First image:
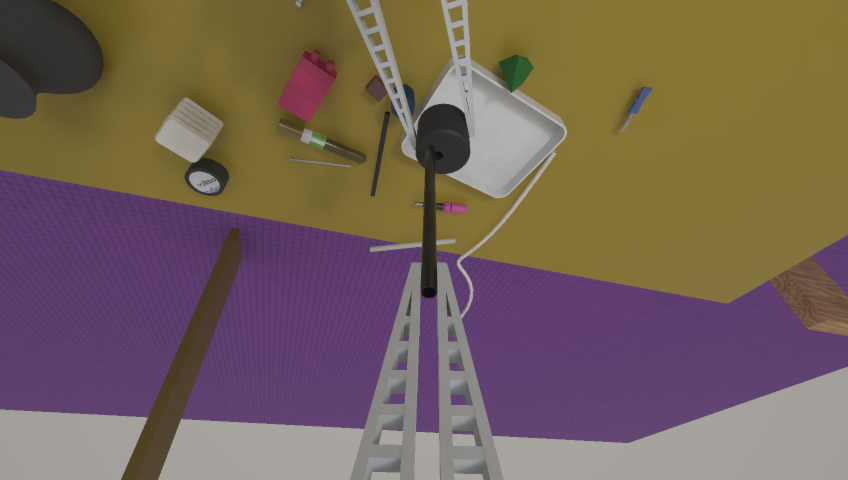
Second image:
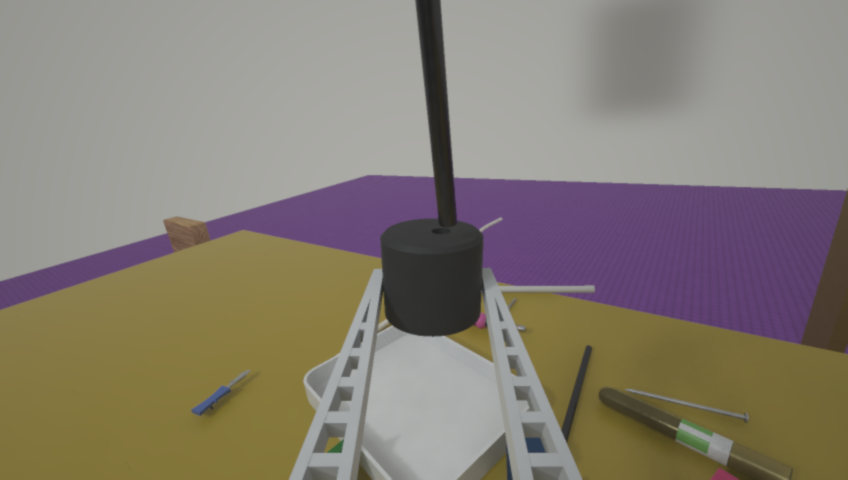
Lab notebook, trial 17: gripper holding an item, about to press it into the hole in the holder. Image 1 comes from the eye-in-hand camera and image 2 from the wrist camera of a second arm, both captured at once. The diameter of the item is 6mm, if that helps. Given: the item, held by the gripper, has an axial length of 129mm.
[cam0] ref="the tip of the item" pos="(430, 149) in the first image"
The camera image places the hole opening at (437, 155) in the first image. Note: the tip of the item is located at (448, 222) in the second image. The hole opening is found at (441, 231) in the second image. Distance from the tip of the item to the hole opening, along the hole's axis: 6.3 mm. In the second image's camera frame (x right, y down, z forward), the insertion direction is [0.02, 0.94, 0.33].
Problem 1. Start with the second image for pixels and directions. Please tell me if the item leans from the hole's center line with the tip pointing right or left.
Right
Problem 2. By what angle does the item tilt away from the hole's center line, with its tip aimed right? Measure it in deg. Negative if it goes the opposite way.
+5
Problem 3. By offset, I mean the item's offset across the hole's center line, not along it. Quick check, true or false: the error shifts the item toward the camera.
True
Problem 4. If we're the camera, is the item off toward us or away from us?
toward us
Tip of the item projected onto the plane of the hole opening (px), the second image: (447, 241)
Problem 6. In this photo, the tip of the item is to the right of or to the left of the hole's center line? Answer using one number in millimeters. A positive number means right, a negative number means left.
+2
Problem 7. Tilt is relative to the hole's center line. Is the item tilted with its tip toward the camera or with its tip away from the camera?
It's tilted 14° with its tip away from the camera.
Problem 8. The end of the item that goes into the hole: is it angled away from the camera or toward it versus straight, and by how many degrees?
Away from the camera, 14°
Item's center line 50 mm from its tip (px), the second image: (432, 50)
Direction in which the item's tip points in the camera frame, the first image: [0.02, -0.59, 0.81]
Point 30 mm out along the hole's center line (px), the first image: (437, 186)
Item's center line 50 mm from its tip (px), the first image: (429, 186)
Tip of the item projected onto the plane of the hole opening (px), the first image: (430, 143)
